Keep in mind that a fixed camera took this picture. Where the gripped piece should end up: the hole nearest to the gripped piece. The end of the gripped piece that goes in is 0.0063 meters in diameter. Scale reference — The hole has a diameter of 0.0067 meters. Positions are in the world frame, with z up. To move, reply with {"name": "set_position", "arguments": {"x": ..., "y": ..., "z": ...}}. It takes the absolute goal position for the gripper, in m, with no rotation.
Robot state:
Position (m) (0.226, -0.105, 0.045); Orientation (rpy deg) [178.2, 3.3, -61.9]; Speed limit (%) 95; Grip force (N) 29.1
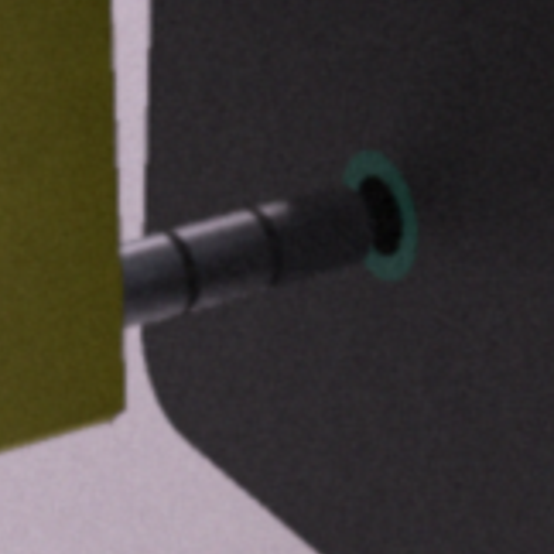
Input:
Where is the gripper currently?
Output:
(0.226, -0.105, 0.045)
